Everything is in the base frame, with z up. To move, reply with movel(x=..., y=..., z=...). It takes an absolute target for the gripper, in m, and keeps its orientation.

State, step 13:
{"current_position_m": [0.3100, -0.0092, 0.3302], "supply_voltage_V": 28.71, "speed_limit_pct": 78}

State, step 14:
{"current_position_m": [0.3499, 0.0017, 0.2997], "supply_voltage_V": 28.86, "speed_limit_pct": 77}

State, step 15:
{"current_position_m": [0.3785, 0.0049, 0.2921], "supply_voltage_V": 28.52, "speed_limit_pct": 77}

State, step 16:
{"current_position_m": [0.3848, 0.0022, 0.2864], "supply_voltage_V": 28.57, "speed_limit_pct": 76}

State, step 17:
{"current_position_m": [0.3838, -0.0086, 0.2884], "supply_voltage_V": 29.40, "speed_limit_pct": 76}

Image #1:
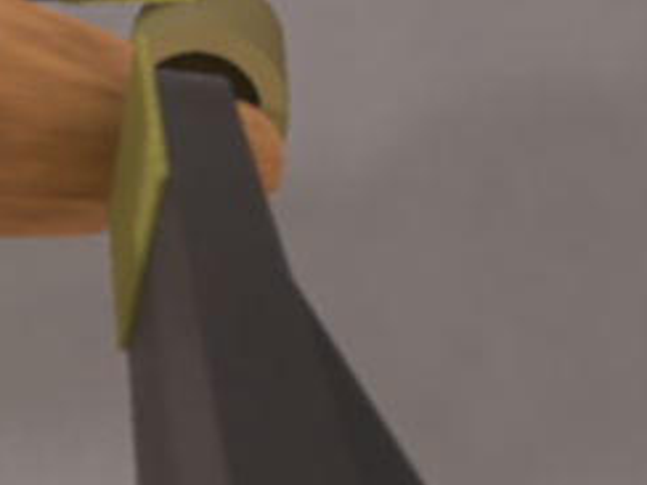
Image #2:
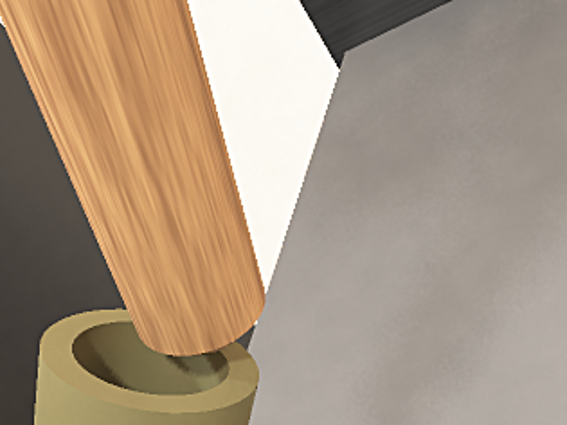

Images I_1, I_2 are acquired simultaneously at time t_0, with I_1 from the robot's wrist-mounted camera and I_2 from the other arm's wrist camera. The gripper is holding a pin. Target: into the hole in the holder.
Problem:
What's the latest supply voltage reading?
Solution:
29.40 V
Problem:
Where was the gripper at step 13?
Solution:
[0.3100, -0.0092, 0.3302]
